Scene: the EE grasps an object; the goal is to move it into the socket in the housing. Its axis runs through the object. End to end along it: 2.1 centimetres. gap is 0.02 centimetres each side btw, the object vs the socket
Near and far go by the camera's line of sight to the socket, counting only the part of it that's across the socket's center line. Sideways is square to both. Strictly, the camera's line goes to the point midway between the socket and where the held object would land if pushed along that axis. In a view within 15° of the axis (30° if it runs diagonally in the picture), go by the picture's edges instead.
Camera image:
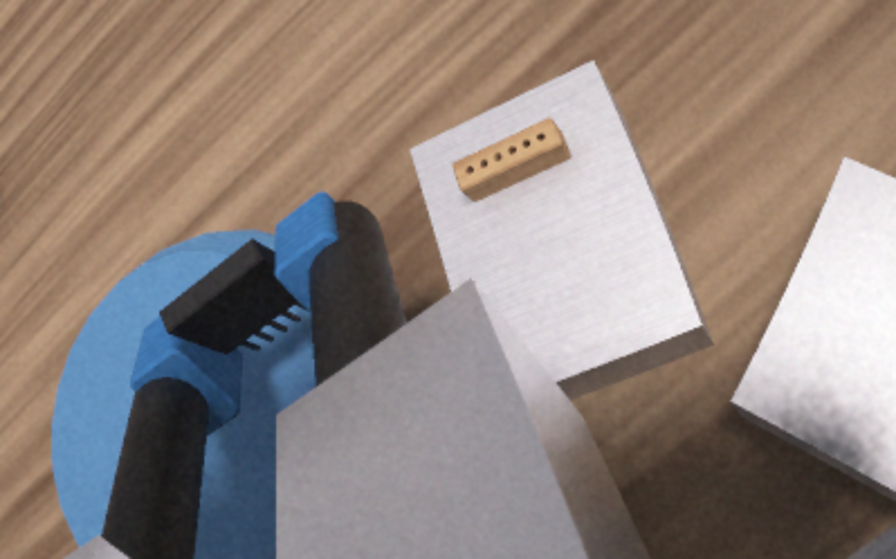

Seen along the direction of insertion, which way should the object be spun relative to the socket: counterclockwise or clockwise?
It should be spun clockwise.

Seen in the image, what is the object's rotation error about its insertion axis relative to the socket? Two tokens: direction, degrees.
anticlockwise 15.0

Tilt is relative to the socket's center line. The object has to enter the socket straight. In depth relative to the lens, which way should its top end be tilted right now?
Away from the lens

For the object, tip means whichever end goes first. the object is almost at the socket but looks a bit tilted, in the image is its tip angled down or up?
its tip is angled down.

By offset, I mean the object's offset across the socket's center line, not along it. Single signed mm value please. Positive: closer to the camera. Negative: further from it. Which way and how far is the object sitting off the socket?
-4.7

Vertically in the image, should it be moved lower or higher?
Higher

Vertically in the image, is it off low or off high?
Low

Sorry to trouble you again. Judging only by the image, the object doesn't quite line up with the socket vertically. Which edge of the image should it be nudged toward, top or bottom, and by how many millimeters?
Top, 39.3 mm
